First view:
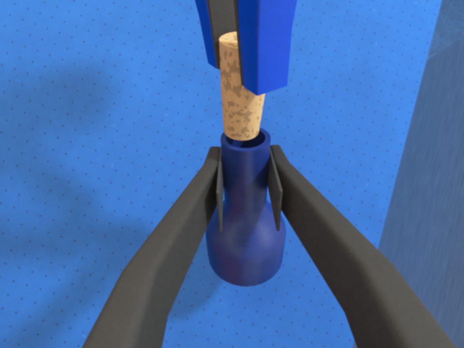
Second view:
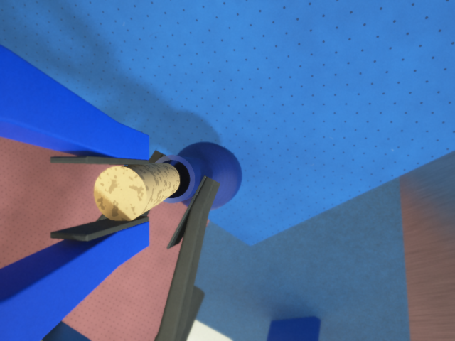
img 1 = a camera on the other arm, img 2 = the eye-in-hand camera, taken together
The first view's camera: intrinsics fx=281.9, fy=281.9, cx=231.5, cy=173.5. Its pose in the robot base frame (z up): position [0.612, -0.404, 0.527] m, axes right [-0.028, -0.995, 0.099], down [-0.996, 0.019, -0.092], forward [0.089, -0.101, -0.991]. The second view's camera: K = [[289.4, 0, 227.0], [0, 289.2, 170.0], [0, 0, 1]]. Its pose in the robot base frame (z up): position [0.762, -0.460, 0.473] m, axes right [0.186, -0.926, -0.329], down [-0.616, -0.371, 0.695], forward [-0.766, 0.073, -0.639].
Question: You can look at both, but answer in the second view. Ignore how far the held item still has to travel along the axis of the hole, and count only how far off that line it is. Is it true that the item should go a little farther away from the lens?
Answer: No

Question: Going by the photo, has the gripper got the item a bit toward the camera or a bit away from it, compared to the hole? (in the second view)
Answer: A bit away from the camera, 2.4 mm.

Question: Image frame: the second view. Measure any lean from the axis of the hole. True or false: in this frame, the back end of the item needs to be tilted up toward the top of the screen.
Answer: True

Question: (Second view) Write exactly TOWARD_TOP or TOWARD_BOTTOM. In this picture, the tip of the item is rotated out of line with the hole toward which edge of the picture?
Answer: TOWARD_TOP
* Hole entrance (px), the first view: [245, 137]
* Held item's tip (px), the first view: [241, 129]
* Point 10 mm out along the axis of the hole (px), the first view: [245, 118]
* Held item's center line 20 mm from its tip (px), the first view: [243, 91]
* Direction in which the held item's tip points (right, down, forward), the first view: [-0.02, 0.73, 0.69]
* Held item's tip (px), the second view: [163, 179]
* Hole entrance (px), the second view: [171, 179]
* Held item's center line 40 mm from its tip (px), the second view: [121, 193]
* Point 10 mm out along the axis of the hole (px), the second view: [164, 179]
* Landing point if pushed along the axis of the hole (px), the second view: [166, 179]
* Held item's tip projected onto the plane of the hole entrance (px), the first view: [241, 138]
